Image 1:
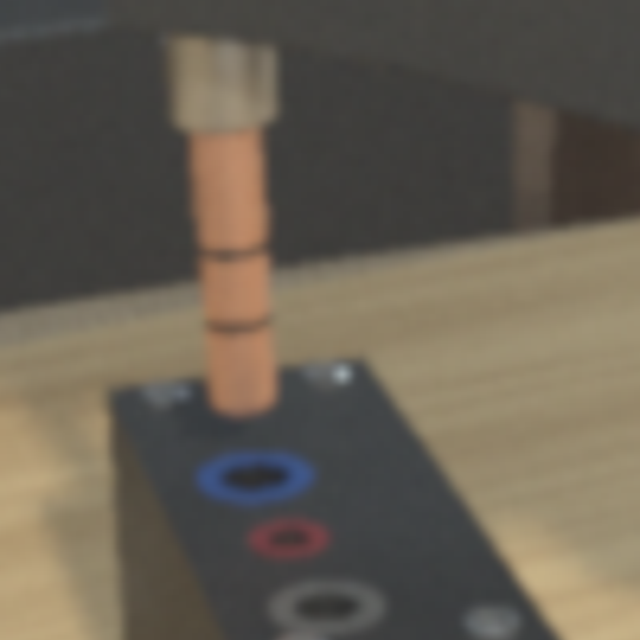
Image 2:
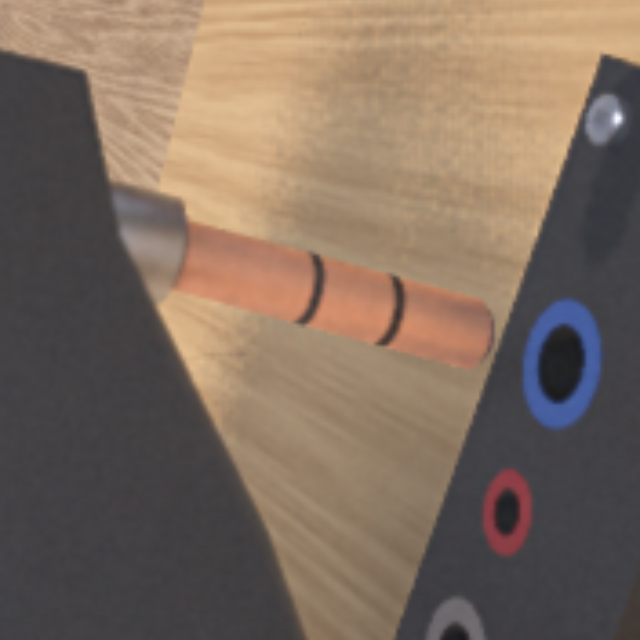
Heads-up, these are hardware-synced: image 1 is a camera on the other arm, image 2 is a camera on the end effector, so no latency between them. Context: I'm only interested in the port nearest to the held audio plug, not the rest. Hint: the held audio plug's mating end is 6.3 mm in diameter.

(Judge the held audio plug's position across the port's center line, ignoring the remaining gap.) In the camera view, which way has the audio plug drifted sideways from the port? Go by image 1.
To the left

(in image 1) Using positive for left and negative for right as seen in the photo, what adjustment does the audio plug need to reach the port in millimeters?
-0.8 mm

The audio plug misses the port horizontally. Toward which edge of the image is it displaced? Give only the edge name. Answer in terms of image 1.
left

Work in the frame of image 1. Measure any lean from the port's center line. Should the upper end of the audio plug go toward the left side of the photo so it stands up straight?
No
